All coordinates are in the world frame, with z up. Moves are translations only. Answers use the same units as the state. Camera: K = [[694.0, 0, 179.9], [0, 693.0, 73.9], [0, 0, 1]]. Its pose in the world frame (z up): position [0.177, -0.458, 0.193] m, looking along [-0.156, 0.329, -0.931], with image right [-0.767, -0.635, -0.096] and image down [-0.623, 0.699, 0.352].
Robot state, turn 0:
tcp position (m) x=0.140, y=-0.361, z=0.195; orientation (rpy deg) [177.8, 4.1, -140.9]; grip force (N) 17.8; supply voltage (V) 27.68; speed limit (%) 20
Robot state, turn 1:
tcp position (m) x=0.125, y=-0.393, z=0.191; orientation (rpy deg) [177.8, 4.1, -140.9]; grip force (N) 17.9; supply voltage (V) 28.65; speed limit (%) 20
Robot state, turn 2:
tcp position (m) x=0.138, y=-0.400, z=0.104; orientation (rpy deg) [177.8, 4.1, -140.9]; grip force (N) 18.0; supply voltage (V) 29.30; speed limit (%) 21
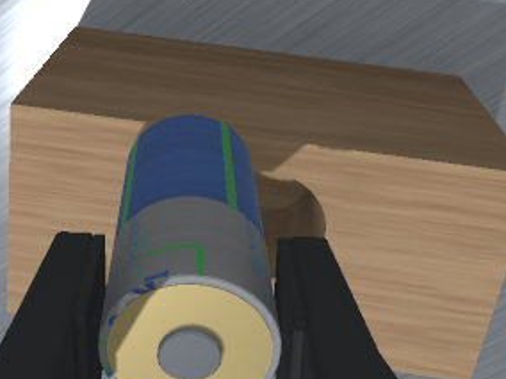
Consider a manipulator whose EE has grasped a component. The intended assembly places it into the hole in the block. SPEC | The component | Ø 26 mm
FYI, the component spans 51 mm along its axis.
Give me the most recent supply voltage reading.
29.30 V
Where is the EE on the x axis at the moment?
0.138
